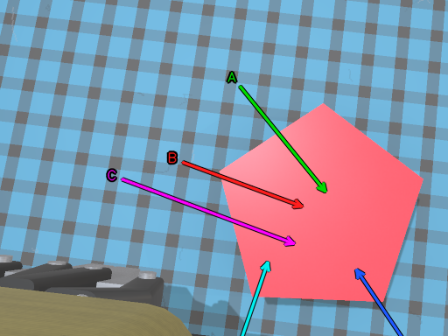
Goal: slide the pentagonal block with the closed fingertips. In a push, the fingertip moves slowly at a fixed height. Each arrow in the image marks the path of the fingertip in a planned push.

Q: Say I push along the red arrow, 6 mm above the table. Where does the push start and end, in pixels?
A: From [183, 162] to [301, 206]

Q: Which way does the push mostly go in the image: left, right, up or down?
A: right

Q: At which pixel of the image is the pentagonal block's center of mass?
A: [317, 209]

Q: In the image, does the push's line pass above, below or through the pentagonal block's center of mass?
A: Through it

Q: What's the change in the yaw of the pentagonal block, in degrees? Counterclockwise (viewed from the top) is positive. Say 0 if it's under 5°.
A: 0
